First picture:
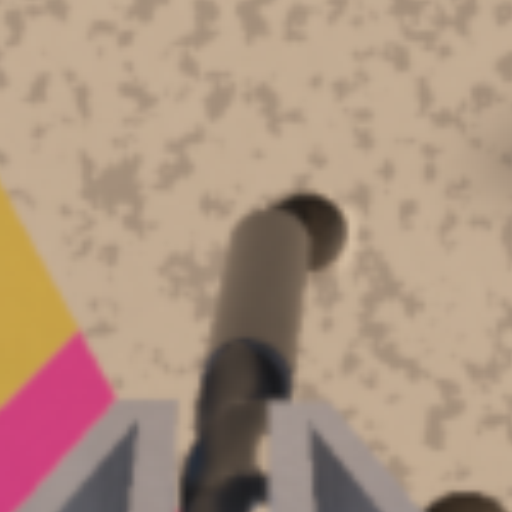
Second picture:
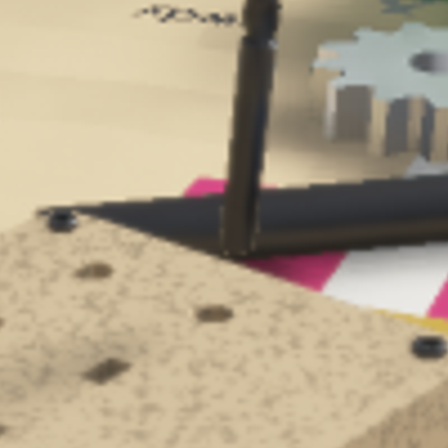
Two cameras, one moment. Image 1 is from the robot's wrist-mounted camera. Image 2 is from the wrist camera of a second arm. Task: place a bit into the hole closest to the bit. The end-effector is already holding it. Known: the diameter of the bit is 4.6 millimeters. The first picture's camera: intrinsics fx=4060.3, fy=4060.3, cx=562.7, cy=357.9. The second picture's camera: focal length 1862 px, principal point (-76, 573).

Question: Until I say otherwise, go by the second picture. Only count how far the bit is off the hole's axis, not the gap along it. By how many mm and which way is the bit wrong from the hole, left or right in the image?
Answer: 3 mm right
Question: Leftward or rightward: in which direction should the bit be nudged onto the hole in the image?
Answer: Leftward
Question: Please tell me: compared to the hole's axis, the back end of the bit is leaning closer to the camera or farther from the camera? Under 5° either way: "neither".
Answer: neither
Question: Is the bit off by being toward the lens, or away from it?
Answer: Toward the lens, 1 mm.
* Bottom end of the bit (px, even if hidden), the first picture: (269, 246)
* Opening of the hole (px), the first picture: (306, 235)
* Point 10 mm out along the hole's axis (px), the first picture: (307, 285)
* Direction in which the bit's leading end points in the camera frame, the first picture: [-0.03, -0.27, 0.96]
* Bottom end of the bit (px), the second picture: (236, 249)
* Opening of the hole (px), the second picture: (211, 313)
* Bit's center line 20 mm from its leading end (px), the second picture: (252, 98)
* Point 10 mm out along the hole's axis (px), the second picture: (214, 242)
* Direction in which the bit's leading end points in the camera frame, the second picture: [0.00, 0.82, 0.57]
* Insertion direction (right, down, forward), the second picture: [0.04, 0.83, 0.56]
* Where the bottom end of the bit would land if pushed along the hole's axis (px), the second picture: (233, 317)
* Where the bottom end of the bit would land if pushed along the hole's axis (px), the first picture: (270, 199)
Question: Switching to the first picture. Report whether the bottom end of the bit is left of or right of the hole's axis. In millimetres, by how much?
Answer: 2 mm left
